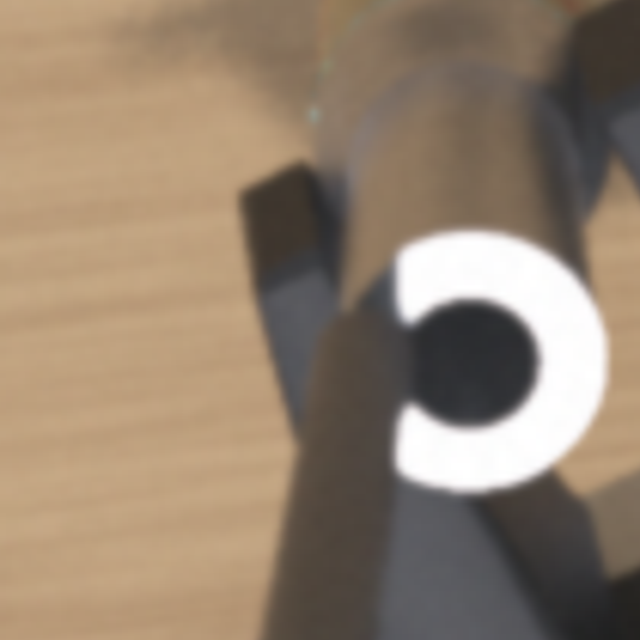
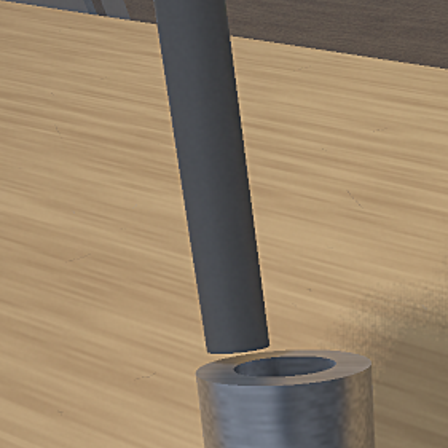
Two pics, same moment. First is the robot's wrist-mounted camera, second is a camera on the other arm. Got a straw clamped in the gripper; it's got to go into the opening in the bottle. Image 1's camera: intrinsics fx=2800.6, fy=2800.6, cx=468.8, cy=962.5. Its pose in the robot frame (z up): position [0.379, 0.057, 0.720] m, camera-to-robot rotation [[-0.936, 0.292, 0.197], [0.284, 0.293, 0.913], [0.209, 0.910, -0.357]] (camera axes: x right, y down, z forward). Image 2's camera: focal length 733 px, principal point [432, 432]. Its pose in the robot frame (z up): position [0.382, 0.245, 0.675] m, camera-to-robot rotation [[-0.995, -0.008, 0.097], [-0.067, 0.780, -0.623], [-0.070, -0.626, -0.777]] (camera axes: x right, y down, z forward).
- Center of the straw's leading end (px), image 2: [238, 348]
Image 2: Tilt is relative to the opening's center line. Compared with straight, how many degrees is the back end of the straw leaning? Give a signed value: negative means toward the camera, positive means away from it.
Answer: +2°
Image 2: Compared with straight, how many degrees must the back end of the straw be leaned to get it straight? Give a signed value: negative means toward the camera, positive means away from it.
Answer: -2°
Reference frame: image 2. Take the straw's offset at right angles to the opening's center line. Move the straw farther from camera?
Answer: No
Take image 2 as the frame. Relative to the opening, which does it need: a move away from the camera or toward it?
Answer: toward
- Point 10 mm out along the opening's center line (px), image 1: [472, 438]
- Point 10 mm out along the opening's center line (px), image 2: [276, 253]
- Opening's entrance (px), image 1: [470, 364]
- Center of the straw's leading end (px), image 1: [364, 354]
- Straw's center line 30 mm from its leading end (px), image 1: [324, 601]
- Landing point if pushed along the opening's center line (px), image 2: [239, 358]
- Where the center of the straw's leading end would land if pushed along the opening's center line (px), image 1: [364, 347]
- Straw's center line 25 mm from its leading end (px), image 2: [198, 63]
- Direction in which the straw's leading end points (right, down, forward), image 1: [0.04, -0.59, 0.81]
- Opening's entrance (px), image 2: [285, 365]
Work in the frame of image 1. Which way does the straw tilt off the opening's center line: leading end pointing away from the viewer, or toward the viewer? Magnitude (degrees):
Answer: 0°
